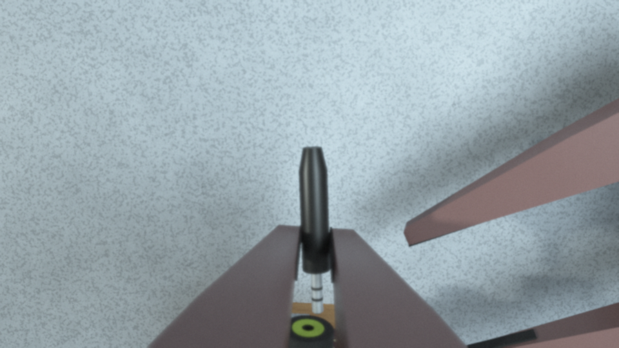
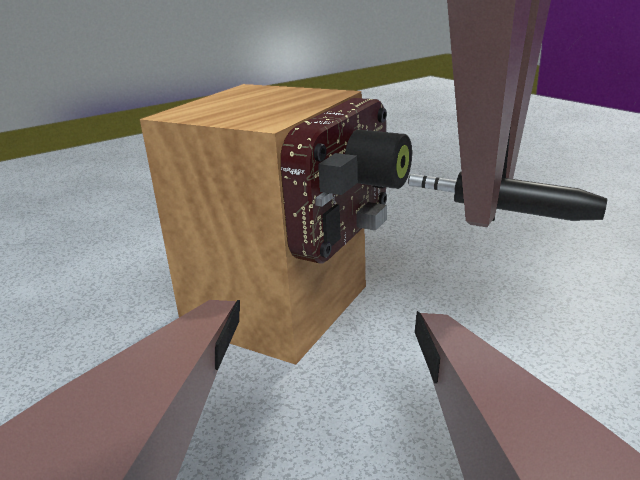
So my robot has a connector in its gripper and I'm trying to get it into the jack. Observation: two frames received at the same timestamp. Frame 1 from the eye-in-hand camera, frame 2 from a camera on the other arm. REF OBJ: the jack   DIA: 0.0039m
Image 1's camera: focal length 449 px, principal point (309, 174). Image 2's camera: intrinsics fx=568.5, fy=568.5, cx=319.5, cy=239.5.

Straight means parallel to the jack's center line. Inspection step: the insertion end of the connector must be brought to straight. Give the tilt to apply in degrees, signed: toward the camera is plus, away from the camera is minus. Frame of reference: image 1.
-3°

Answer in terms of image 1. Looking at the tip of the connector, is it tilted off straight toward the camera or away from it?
Toward

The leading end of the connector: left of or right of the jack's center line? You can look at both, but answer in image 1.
Right

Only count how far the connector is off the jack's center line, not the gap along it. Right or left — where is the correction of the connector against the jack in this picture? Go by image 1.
Left

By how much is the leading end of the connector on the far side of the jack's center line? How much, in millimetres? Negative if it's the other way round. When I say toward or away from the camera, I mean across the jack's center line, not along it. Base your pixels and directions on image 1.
4.2

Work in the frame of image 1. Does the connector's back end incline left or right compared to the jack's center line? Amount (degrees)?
Left, 5 degrees

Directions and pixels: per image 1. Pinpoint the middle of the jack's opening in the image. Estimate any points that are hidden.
(308, 327)

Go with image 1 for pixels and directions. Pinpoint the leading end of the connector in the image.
(317, 312)

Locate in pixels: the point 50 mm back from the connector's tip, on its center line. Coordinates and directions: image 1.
(312, 152)

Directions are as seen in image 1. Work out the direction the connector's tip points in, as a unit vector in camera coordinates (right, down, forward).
[0.03, 0.99, 0.15]

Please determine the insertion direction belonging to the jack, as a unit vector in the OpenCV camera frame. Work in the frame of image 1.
[-0.06, 0.98, 0.20]

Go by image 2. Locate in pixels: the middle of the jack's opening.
(402, 161)

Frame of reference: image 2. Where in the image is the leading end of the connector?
(409, 179)

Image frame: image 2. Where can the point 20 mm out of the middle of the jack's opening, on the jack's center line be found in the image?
(471, 169)

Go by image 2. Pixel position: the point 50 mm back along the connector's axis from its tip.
(598, 208)

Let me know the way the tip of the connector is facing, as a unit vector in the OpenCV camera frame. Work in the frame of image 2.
[-0.91, -0.19, 0.36]

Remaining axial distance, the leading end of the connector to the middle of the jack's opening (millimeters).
3.1 mm

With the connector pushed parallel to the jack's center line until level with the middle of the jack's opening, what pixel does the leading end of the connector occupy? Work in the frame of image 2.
(399, 178)

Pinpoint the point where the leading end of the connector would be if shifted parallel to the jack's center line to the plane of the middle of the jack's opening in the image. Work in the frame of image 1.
(317, 321)

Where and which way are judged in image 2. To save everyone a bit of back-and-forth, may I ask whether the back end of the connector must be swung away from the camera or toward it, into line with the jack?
Toward
